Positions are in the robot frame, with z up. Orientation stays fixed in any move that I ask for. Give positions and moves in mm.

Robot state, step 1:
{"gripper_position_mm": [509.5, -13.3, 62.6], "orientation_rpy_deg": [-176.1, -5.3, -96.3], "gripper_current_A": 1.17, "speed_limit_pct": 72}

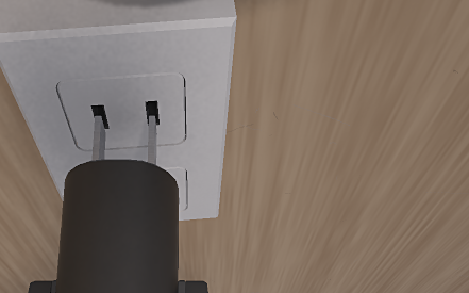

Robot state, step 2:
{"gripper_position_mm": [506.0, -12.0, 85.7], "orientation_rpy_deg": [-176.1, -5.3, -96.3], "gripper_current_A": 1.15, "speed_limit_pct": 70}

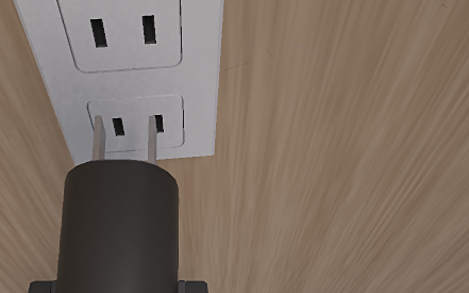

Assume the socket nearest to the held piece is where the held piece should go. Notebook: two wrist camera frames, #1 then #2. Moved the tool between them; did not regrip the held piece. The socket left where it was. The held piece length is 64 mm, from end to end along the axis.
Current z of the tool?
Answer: 85.7
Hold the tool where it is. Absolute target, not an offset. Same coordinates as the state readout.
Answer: [506.0, -12.0, 85.7]
